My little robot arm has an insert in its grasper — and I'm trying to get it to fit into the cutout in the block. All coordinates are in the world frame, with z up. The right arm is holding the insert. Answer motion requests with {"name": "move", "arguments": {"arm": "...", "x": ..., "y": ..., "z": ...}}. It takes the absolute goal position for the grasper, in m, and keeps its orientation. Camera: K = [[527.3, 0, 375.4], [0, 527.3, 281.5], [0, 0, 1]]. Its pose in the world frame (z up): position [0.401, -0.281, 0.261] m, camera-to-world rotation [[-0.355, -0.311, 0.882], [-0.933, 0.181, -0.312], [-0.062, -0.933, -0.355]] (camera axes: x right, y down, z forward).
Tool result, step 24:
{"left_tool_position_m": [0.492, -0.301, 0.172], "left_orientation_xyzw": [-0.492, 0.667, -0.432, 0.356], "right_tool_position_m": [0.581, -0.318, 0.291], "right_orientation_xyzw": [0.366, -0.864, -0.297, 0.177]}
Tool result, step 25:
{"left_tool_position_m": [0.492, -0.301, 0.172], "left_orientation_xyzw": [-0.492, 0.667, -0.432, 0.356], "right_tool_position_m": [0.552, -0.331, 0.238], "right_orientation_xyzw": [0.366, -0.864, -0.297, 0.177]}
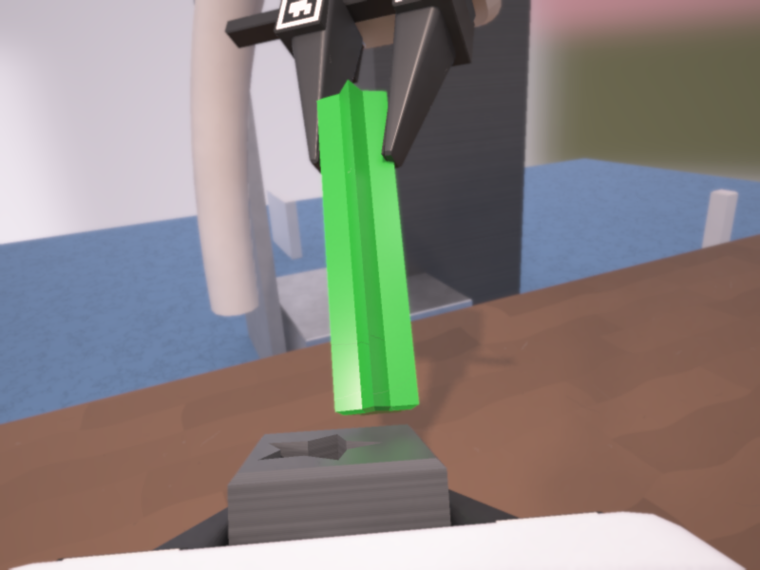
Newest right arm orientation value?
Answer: [0.366, -0.864, -0.297, 0.177]
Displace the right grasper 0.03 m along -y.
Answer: {"name": "move", "arguments": {"arm": "right", "x": 0.552, "y": -0.361, "z": 0.238}}
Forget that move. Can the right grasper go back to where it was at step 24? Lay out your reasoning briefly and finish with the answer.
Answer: Now at [0.552, -0.331, 0.238]
Move by [0.029, 0.013, 0.053]
x: 0.552 + 0.029 = 0.581
y: -0.331 + 0.013 = -0.318
z: 0.238 + 0.053 = 0.291
Answer: {"name": "move", "arguments": {"arm": "right", "x": 0.581, "y": -0.318, "z": 0.291}}
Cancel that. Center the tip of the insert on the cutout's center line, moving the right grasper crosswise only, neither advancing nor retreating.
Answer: {"name": "move", "arguments": {"arm": "right", "x": 0.536, "y": -0.312, "z": 0.249}}
